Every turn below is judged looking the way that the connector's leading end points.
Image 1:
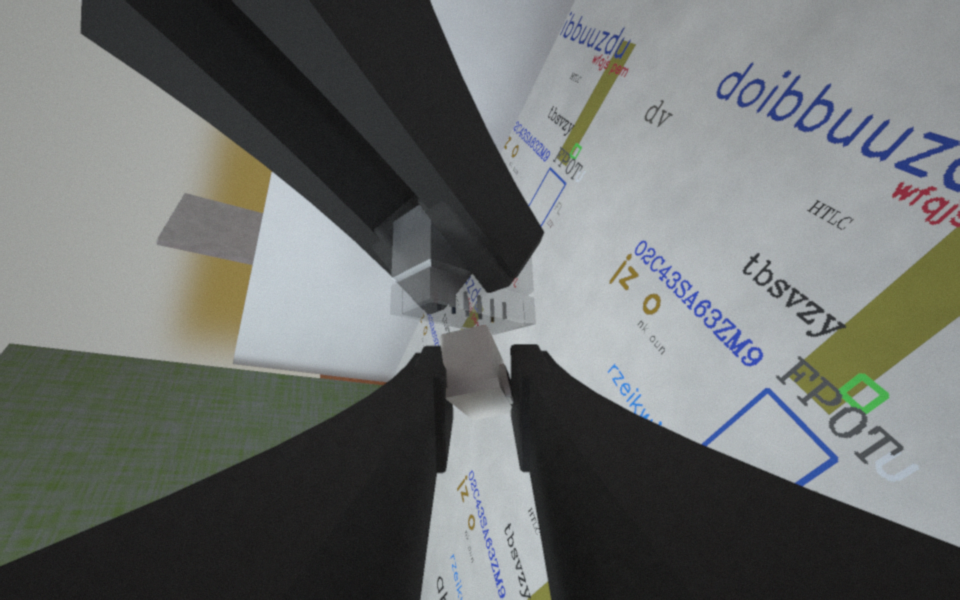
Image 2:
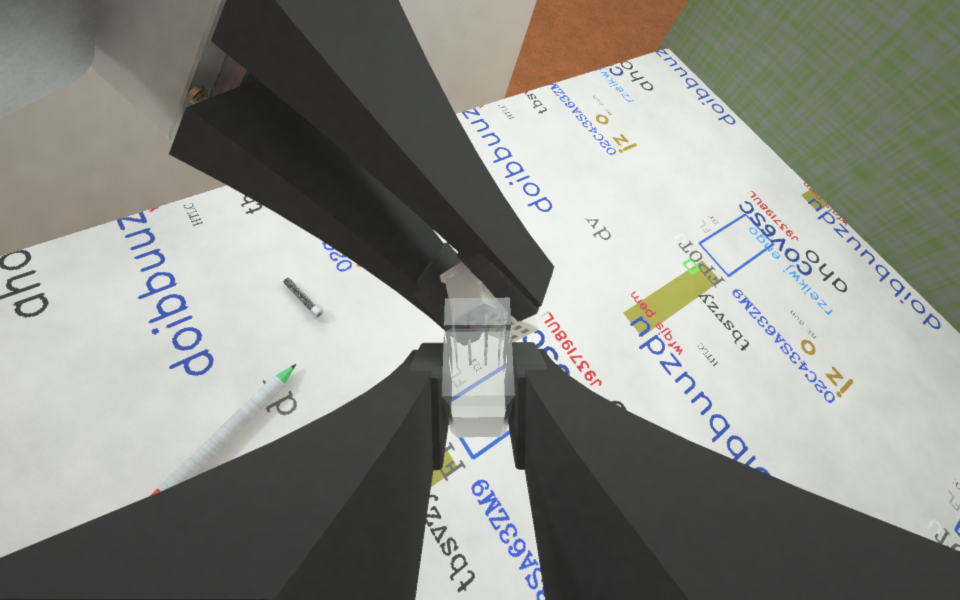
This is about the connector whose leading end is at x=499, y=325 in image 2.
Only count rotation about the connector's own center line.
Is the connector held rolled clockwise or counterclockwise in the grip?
Counterclockwise
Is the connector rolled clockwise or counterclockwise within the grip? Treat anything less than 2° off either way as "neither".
Counterclockwise
